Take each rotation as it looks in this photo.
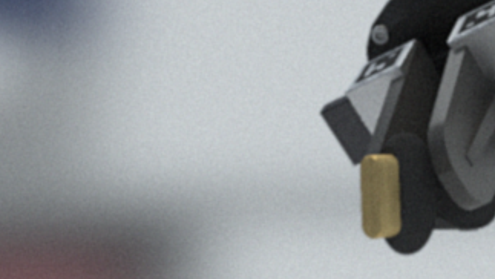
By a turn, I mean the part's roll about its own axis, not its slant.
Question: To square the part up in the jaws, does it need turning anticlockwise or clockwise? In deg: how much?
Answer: anticlockwise, 19 deg
